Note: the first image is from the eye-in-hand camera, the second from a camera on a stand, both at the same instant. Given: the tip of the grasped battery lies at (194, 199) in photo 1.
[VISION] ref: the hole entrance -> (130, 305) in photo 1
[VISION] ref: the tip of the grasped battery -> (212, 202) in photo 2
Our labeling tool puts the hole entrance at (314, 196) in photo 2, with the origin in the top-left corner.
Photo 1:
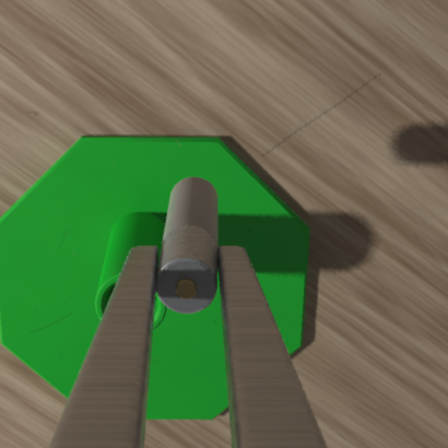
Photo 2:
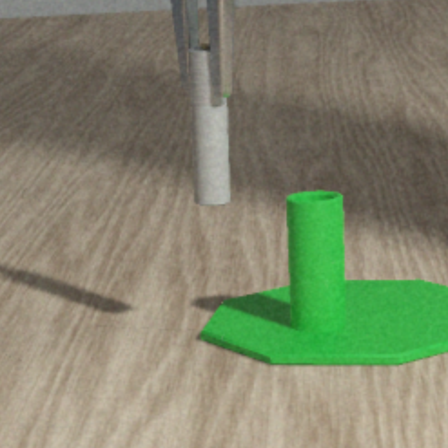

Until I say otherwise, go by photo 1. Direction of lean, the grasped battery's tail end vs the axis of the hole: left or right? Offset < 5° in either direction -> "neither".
neither
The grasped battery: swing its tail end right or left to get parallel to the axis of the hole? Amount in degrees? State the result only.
right, 2.1°
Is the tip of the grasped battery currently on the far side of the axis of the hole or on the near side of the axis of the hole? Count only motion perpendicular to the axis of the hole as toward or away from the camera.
near side
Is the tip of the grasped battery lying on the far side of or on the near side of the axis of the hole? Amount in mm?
near side, 27.3 mm
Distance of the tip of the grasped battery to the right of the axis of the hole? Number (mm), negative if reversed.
12.4
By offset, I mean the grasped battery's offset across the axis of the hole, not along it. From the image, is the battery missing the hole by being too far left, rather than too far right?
No
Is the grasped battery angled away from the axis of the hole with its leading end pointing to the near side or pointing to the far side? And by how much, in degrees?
0.0°
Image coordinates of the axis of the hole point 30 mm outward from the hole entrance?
(121, 376)
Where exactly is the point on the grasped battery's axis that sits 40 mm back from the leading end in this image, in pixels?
(187, 276)
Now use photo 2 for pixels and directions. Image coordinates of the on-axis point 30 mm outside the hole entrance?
(310, 92)
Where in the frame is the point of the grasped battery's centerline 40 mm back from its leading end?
(207, 62)
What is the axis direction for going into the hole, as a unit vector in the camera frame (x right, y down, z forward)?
[0.05, 0.94, 0.35]
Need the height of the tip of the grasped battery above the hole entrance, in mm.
0.3 mm
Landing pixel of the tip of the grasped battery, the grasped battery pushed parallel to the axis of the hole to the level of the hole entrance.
(212, 203)
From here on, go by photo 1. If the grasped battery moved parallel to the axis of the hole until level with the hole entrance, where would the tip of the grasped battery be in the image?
(194, 198)
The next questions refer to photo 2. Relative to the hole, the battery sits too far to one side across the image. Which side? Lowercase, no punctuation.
left
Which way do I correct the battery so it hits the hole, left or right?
right
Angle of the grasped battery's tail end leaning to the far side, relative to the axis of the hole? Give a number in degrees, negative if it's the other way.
-1.8
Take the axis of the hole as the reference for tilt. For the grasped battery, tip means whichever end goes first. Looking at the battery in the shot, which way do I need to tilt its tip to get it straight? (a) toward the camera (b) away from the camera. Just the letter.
a
